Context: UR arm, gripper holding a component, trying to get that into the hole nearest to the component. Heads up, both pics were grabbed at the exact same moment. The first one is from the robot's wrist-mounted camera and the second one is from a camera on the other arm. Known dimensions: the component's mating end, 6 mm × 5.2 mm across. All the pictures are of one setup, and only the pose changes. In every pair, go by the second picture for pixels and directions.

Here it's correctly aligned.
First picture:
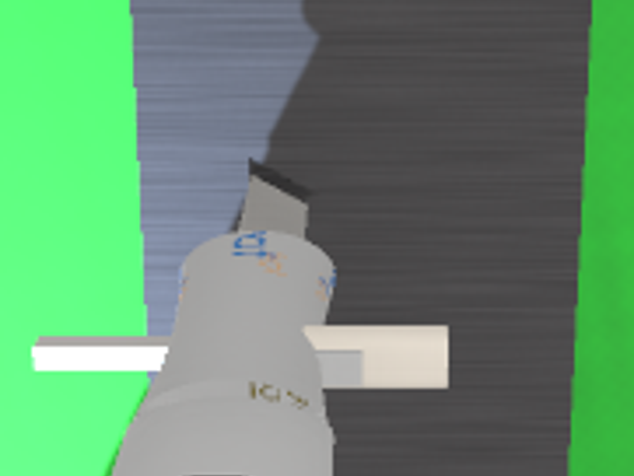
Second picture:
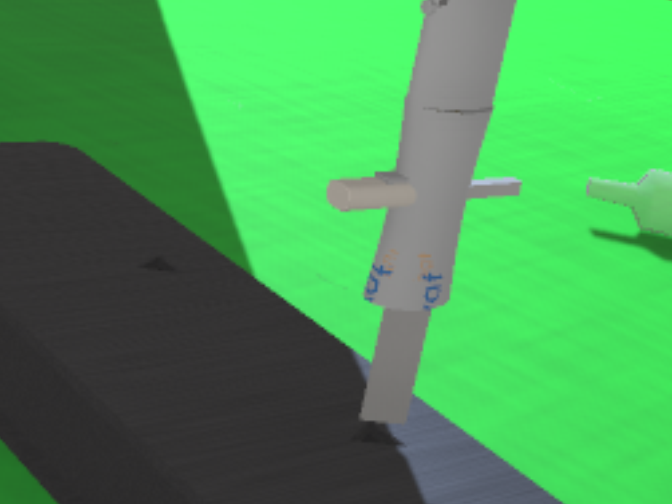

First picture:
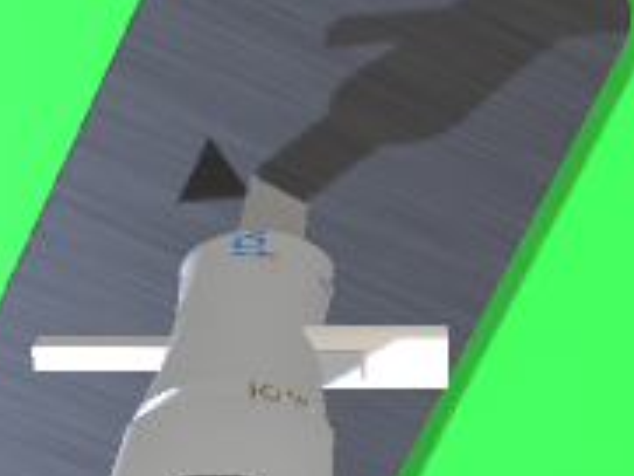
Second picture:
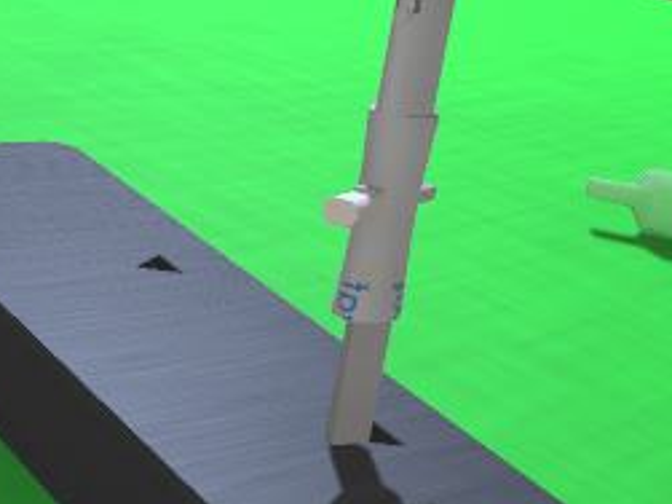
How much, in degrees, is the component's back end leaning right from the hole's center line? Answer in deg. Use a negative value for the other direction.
-1

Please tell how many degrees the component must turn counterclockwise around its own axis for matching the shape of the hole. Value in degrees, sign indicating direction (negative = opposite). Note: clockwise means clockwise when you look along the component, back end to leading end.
-27

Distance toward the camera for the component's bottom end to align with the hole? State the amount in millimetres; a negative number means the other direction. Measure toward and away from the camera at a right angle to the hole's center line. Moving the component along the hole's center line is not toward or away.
-4.1

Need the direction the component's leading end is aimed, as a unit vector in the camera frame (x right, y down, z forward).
[-0.18, 0.97, 0.16]
